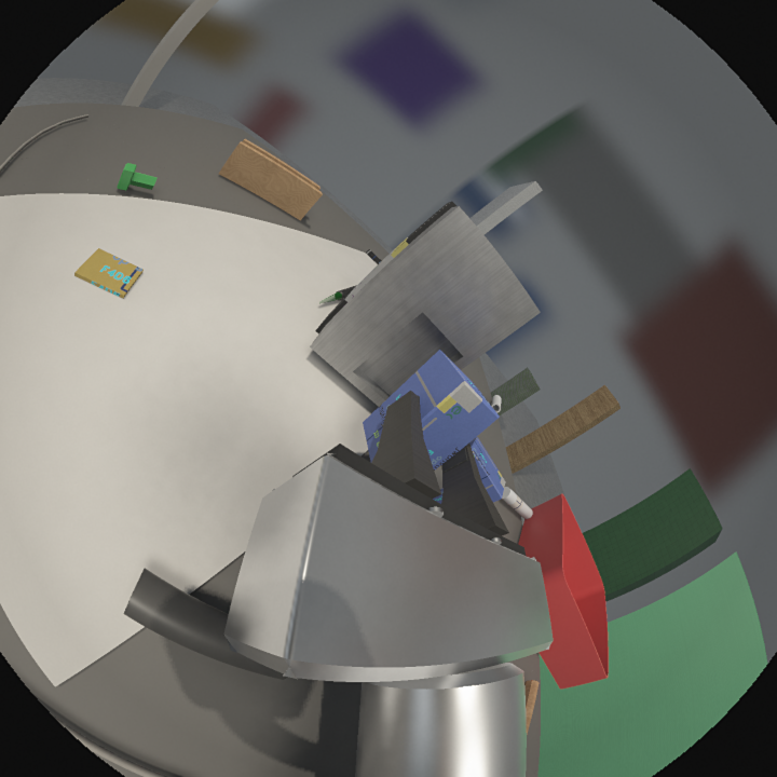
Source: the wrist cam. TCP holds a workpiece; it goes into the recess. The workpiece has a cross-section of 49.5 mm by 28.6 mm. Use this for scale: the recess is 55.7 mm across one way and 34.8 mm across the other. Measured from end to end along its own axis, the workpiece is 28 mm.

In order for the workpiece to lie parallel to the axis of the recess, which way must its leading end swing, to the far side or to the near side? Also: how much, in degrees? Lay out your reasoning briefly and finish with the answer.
Leading end at (419, 402)
20 mm back along its center line: (432, 429)
If it were straight, that would be at (417, 430)
The difference has a component of 0.8 px to the near side
At about 1.74 px/mm, that's 0.8 / 1.74 = 0.5 mm
Its rear end leans asin(0.5 / 20) = 1° that way, so its leading end points to the far side
Final answer: Near side, 1°

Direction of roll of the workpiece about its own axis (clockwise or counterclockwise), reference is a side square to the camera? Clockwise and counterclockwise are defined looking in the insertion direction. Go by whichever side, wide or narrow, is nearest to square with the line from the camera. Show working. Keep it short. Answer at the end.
Across its leading end, its midline runs from (384, 433) to (456, 368)
Square to the camera, that would run from (374, 423) to (463, 380)
So it's rolled about 21° counterclockwise
Final answer: Counterclockwise

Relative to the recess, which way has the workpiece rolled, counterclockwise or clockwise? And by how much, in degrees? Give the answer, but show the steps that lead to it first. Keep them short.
Across its leading end, its midline runs from (384, 433) to (456, 368)
Matched to the recess, that would run from (384, 433) to (456, 368)
So it's rolled about 0°
Final answer: 0°

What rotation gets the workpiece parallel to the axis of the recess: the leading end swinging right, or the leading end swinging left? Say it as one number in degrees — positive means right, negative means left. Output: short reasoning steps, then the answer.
Leading end at (419, 402)
20 mm back along its center line: (432, 429)
If it were straight, that would be at (417, 430)
The difference has a component of 14.3 px right
At about 2.35 px/mm, that's 14.3 / 2.35 = 6.1 mm
Its rear end leans asin(6.1 / 20) = 18° that way, so its leading end points left
Final answer: 18

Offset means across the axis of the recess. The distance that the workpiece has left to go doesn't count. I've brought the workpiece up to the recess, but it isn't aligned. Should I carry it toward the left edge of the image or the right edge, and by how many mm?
The left edge, 8.0 mm

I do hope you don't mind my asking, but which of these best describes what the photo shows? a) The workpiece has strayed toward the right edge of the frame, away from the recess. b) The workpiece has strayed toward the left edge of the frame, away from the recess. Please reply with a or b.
a

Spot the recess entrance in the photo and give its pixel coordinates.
(406, 364)

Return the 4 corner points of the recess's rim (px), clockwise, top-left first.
(352, 371), (422, 312), (463, 356), (392, 407)

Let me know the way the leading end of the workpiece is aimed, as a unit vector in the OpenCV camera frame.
[-0.20, -0.54, 0.82]

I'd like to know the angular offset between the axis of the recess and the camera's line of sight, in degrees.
30°

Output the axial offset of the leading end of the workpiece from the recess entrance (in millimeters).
34.5 mm

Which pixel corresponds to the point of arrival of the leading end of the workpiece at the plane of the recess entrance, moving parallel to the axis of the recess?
(420, 365)
